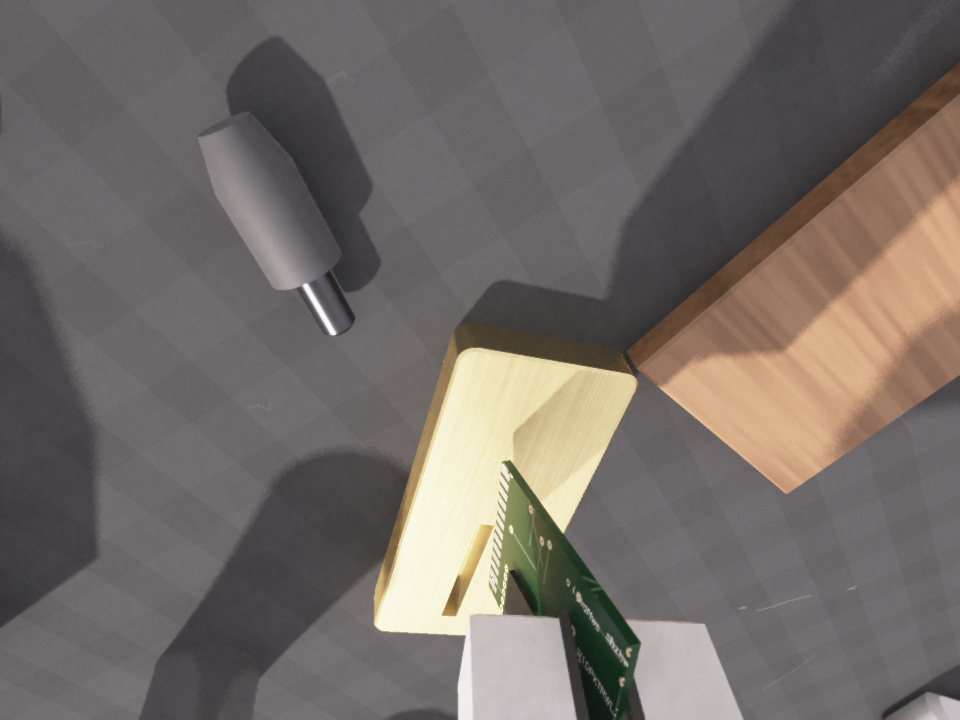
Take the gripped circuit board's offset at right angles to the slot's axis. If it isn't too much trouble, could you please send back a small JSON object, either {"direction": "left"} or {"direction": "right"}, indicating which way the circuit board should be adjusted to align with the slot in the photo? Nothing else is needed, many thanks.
{"direction": "left"}
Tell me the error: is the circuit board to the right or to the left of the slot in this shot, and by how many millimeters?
To the right, 7.6 millimeters
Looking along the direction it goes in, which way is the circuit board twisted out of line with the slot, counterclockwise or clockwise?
It's twisted 9° counterclockwise out of line.
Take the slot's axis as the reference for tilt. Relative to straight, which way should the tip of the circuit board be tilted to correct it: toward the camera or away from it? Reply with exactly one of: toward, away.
toward
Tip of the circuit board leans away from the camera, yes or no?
Yes
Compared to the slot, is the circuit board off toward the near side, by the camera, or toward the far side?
Toward the near side, 19.4 mm.
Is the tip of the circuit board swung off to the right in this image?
No.
